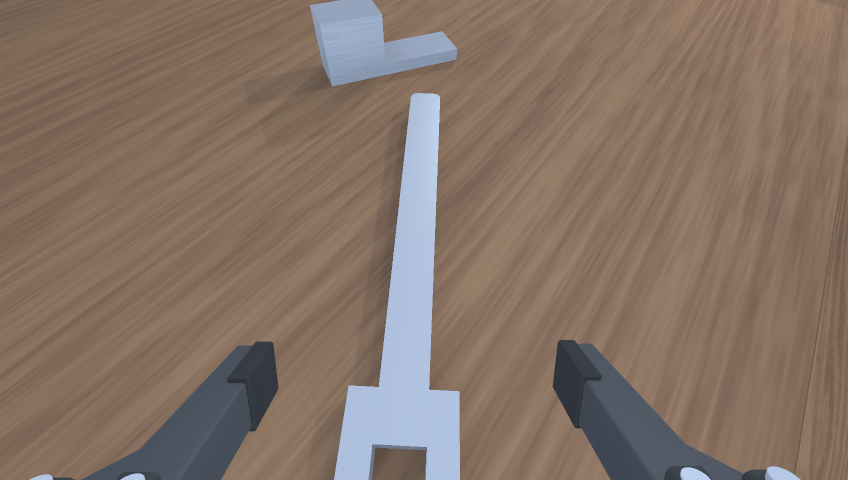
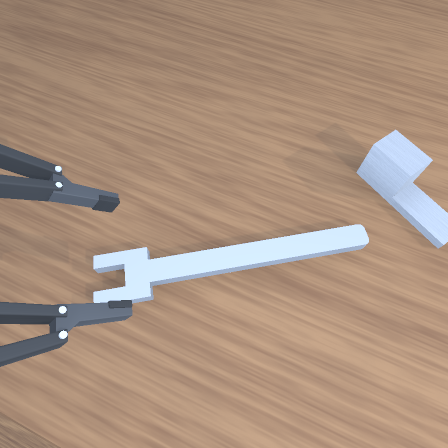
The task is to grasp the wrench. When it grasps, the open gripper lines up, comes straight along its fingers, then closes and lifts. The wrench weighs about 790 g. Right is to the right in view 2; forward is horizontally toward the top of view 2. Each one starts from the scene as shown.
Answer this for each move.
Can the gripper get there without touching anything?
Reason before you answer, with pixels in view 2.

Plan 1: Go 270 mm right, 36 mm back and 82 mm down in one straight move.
Path of the gripper's tip: (121, 252) to (421, 318)
Height above the table: 82 mm to 1 mm
After 267 mm, a finger hits the table at (376, 273).
Answer: No.

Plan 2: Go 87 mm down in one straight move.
Path of the gripper's tip: (121, 252) to (144, 283)
Height above the table: 82 mm to -5 mm
After 76 mm, a finger hits the table at (132, 243).
Answer: No.
